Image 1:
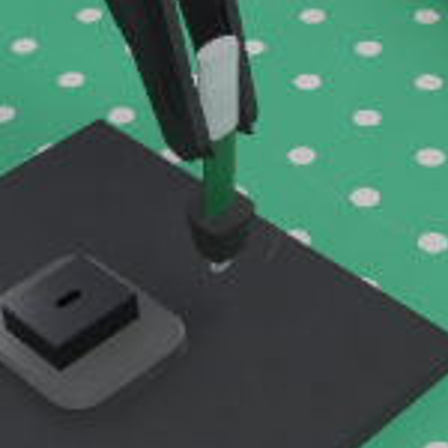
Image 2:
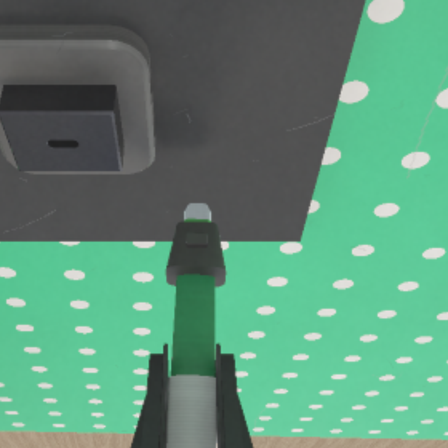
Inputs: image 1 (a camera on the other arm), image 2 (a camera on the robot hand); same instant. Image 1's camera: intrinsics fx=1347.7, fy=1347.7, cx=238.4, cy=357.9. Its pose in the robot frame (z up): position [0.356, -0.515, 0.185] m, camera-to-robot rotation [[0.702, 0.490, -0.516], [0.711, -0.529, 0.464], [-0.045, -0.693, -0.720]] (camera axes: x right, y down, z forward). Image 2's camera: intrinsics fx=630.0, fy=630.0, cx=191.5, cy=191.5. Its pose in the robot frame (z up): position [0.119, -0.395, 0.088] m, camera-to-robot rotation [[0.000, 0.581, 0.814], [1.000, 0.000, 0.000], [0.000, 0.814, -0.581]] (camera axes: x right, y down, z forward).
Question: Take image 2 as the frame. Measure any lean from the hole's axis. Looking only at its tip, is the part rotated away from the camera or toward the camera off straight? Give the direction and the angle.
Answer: Toward the camera, 5°
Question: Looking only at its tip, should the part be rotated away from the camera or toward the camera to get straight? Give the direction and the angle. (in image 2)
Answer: Away from the camera, 5°
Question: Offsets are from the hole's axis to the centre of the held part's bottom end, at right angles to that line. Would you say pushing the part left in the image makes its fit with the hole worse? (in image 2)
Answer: No
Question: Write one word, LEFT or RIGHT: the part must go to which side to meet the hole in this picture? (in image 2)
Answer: LEFT
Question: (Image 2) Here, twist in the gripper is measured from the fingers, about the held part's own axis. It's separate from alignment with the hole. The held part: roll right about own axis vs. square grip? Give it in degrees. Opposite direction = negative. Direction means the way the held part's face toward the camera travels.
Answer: 0
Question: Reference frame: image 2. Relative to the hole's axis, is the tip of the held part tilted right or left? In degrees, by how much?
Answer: Right, 1 degree
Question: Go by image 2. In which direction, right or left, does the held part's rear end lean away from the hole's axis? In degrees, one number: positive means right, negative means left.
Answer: -1
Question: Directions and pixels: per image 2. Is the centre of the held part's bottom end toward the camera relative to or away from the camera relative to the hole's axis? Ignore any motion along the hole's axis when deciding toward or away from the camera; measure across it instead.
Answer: Away
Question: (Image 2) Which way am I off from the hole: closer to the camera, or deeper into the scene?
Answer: Deeper into the scene.
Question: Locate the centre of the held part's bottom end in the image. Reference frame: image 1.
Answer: [221, 266]
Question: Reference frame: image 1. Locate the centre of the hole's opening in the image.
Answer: [68, 298]
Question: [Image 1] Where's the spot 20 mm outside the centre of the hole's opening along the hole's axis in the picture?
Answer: [52, 213]
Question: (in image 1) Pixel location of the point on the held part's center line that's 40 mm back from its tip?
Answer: [217, 95]
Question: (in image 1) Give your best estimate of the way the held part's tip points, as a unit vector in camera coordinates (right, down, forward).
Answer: [0.00, 0.63, 0.78]
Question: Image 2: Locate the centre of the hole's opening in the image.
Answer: [63, 144]
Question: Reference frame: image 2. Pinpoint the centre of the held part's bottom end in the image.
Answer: [197, 205]
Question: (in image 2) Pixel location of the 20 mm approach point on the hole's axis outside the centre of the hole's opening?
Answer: [47, 244]
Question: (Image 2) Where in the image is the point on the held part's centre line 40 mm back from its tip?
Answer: [191, 423]
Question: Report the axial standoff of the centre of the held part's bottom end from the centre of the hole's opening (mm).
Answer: 1.8 mm
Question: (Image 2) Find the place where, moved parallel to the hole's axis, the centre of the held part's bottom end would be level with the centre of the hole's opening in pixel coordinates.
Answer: [197, 197]
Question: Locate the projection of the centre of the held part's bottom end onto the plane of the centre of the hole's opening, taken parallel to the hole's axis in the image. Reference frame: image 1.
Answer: [221, 274]
